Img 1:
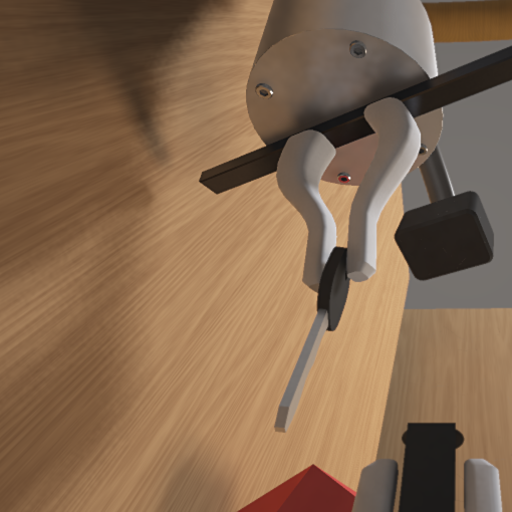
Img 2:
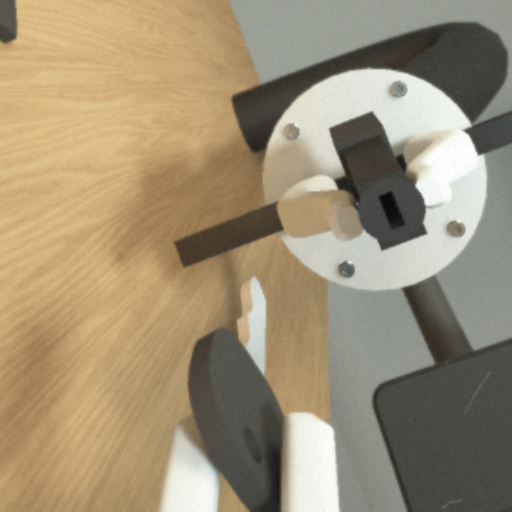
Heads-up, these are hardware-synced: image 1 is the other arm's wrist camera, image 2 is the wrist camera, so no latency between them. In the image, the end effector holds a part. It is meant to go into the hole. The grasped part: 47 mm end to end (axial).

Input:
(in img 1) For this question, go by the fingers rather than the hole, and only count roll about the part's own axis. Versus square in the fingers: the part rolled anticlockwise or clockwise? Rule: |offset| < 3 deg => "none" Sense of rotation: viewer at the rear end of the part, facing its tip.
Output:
Anticlockwise
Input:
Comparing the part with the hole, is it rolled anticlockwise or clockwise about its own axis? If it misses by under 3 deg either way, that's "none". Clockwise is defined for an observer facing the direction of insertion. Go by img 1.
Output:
Anticlockwise
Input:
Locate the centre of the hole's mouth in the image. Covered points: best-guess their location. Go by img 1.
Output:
(433, 439)
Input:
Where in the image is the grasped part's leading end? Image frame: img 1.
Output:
(280, 429)
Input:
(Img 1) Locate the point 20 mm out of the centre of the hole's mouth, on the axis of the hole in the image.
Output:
(437, 352)
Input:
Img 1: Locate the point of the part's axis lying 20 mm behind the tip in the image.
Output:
(314, 342)
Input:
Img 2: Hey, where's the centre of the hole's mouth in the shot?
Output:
(391, 210)
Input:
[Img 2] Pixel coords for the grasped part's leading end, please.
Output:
(252, 283)
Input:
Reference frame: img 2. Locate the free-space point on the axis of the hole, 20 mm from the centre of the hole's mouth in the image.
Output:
(414, 256)
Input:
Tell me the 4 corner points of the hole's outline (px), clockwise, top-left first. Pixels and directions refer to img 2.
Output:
(377, 196), (392, 190), (405, 224), (391, 230)
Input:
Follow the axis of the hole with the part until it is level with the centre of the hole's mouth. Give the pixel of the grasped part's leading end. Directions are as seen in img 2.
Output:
(252, 282)
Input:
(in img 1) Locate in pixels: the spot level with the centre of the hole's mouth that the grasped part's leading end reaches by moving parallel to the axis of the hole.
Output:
(279, 430)
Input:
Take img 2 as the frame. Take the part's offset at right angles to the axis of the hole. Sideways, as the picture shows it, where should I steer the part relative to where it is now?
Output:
Further right
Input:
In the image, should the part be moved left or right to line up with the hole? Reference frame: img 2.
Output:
Right
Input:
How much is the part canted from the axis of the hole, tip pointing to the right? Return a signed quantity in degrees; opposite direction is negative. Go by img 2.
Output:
-2
